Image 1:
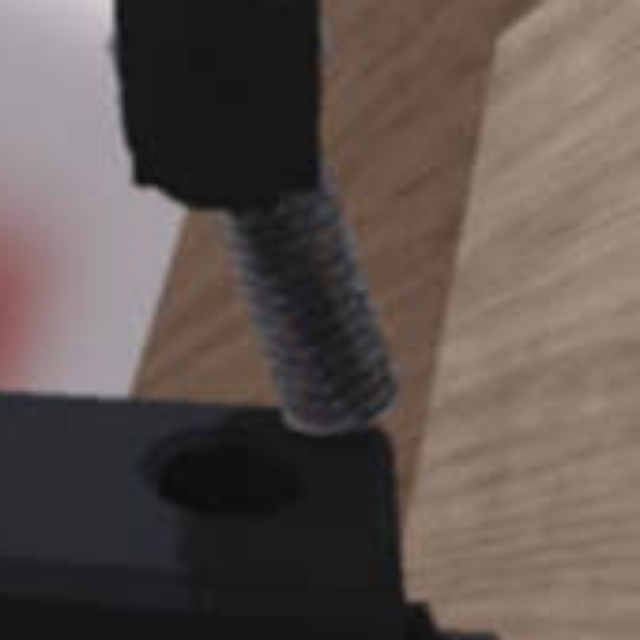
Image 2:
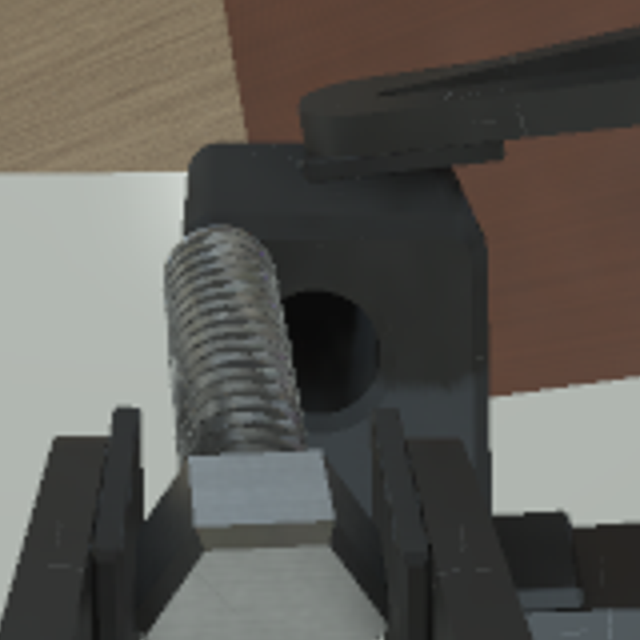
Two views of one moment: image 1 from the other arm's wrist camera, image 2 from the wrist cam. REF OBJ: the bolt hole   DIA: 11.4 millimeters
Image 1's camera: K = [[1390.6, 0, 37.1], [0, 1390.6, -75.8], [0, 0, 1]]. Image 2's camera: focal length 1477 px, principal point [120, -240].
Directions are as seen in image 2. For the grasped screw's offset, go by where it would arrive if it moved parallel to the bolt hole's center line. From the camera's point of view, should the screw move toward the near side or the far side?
Toward the far side.
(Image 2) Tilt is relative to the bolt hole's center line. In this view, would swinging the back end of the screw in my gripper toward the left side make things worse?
No
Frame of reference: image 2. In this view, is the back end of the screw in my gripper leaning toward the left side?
No
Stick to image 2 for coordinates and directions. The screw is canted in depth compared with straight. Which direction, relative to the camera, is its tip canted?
Toward the camera
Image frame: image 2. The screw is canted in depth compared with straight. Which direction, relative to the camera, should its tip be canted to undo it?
Away from the camera
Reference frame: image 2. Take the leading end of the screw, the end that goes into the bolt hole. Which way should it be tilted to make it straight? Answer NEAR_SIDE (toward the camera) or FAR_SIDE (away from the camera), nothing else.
FAR_SIDE
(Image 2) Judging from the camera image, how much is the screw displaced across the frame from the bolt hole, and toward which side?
8.4 mm toward the left
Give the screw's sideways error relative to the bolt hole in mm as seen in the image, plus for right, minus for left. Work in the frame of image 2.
-8.4 mm
